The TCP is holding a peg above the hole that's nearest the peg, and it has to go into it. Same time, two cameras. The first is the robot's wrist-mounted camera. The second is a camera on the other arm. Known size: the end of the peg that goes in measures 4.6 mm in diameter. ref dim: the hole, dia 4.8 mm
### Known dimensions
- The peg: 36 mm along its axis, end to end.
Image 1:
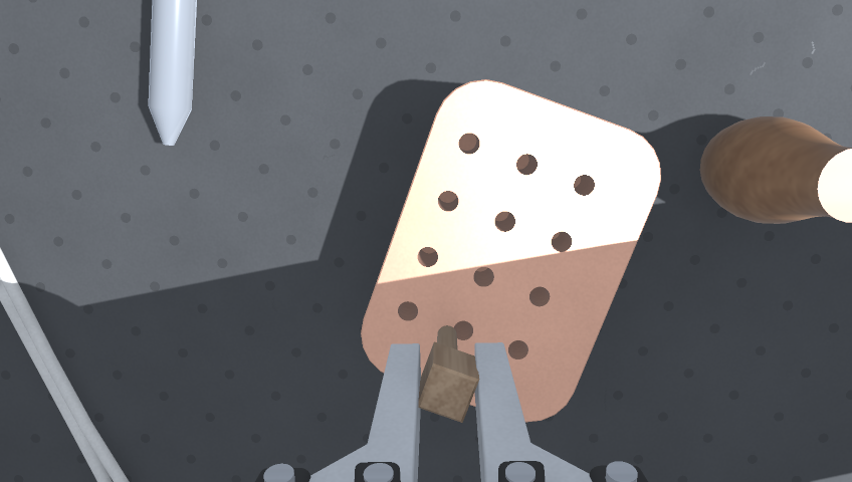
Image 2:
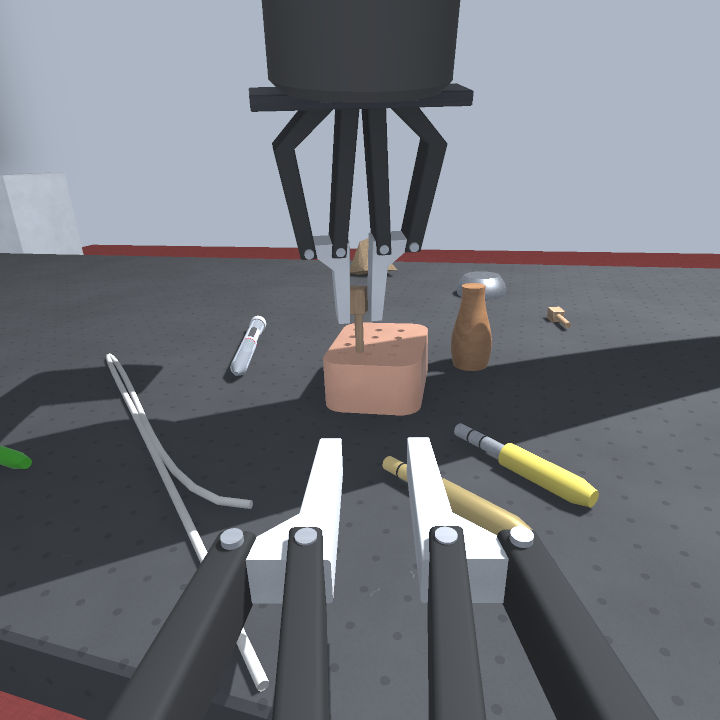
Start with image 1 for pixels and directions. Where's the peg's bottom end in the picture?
(447, 334)
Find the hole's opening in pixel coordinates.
(463, 330)
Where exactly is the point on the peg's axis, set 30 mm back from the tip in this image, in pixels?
(447, 382)
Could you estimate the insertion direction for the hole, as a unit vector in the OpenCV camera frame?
[0.02, -0.18, 0.98]
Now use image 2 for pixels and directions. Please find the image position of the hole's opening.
(366, 353)
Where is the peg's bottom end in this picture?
(359, 351)
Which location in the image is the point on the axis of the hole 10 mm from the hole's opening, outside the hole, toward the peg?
(366, 336)
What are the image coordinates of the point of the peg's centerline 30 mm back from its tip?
(357, 298)
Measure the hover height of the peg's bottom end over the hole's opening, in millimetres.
1.9 mm
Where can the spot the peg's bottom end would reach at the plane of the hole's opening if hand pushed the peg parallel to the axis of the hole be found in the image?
(360, 354)
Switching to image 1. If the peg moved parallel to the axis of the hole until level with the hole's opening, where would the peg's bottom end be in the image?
(447, 332)
